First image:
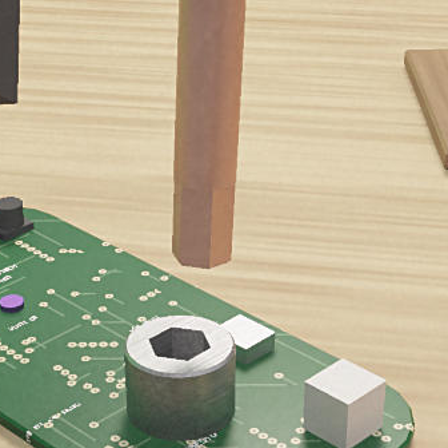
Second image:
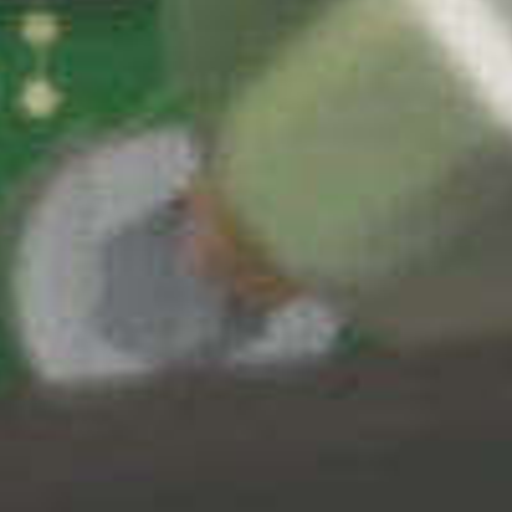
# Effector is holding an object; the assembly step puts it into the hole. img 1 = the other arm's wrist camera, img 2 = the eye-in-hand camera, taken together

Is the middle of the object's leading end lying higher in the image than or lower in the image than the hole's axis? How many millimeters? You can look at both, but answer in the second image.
higher, 3 mm

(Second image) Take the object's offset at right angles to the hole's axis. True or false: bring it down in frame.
True

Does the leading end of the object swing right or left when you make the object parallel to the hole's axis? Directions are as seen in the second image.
left

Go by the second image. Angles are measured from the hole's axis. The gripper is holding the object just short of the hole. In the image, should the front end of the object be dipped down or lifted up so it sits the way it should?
up

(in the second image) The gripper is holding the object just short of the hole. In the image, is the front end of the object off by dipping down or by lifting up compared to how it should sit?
down

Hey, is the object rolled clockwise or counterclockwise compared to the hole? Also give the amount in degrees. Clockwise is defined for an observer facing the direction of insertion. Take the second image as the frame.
0 deg

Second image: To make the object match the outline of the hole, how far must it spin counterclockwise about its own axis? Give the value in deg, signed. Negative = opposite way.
0

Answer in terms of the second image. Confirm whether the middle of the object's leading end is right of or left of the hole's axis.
right

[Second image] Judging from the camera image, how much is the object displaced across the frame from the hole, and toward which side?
1 mm toward the right
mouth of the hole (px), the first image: [179, 343]
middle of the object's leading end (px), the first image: [201, 259]
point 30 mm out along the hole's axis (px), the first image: [174, 117]
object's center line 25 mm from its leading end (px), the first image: [210, 50]
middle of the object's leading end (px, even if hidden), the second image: [269, 225]
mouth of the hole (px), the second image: [183, 288]
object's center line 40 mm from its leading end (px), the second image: [465, 74]
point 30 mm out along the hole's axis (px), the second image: [350, 308]
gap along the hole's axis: 11 mm
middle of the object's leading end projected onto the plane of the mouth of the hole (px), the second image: [211, 222]
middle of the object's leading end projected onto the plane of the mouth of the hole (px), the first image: [202, 338]
